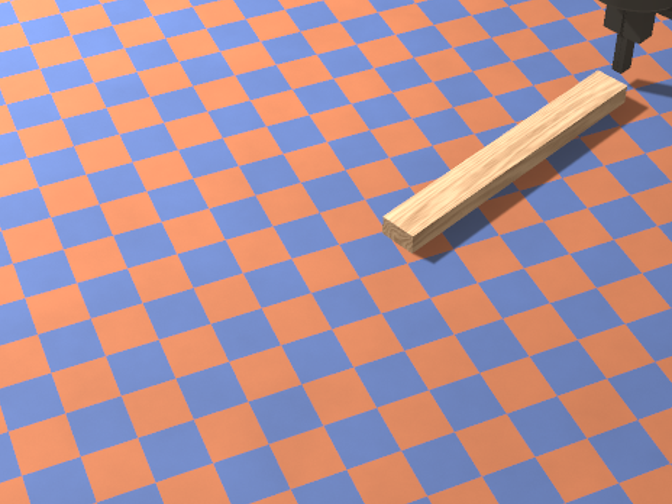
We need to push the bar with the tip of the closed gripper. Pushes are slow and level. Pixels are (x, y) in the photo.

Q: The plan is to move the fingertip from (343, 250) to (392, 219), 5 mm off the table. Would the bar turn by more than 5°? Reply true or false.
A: false
